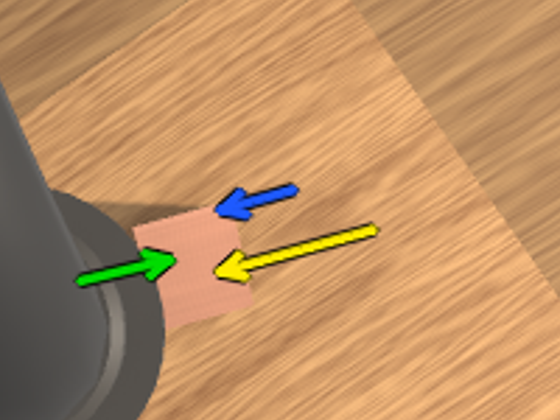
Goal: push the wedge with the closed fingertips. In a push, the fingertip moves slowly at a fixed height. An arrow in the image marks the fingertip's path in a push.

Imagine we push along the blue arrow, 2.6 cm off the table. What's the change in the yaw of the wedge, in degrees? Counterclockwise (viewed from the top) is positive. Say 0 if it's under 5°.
13
